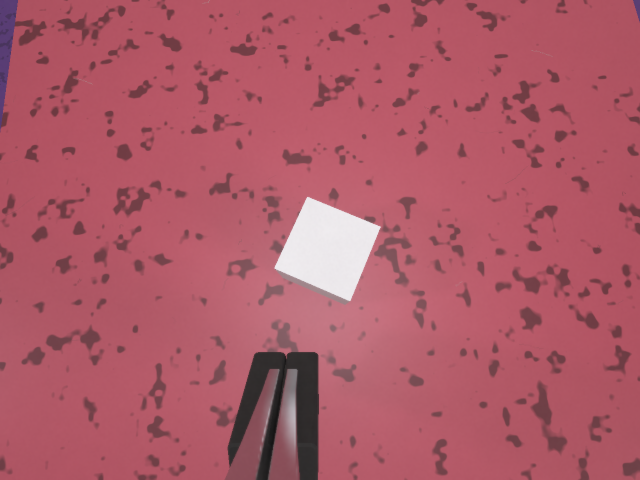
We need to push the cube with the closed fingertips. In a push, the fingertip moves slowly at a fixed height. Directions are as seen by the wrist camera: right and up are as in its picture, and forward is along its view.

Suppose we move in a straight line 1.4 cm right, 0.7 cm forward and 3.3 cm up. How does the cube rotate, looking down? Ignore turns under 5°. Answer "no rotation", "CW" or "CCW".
CCW

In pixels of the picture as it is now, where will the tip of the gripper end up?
(334, 263)

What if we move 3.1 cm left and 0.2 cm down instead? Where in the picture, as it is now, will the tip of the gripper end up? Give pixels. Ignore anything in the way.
(180, 388)

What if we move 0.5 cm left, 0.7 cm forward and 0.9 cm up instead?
(272, 341)
